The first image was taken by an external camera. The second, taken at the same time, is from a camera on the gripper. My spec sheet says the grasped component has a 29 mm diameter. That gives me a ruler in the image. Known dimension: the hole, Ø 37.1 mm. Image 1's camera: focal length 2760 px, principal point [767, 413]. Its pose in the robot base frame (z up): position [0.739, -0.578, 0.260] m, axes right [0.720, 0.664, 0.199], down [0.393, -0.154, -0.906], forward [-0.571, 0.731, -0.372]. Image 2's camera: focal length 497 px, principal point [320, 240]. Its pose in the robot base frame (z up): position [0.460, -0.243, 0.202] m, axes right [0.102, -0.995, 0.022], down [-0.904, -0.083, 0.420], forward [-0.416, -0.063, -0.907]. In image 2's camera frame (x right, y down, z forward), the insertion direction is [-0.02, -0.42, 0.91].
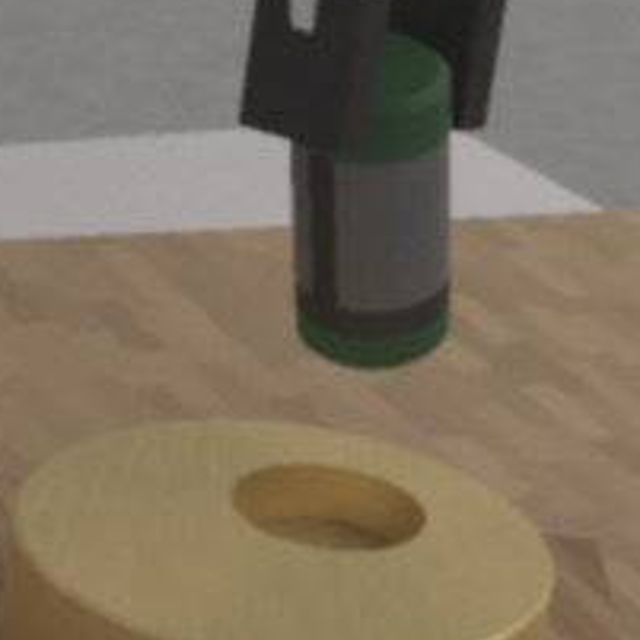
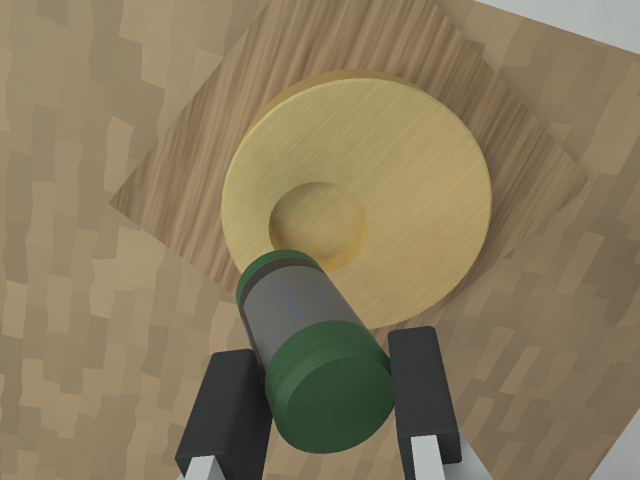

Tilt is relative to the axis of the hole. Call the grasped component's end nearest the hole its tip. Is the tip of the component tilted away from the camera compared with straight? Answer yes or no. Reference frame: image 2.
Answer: yes

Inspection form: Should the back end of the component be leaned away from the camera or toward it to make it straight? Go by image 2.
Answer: The back end should be leaned 4° away from the camera.

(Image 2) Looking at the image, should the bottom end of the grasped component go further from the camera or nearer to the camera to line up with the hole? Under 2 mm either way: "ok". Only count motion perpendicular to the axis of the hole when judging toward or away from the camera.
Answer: Nearer

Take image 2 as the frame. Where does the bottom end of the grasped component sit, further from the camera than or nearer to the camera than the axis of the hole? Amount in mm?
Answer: Further, 8 mm

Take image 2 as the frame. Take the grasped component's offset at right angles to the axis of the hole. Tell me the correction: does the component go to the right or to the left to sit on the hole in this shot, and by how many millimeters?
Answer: To the right, 12 millimeters

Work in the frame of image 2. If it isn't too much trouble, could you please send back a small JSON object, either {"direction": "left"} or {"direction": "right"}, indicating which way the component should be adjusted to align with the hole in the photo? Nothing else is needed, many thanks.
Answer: {"direction": "right"}
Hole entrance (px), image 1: [329, 506]
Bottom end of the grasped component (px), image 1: [373, 331]
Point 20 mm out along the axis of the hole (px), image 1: [344, 410]
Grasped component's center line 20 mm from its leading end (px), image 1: [372, 244]
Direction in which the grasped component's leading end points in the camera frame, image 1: [-0.07, 0.79, 0.60]
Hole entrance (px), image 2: [318, 229]
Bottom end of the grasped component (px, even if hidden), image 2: [280, 289]
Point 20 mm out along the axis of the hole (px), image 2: [319, 253]
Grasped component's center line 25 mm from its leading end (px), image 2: [301, 328]
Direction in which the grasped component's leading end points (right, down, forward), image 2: [-0.30, -0.35, 0.89]
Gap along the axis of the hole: 31 mm
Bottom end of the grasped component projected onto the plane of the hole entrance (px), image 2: [284, 247]
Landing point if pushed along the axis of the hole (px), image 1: [350, 477]
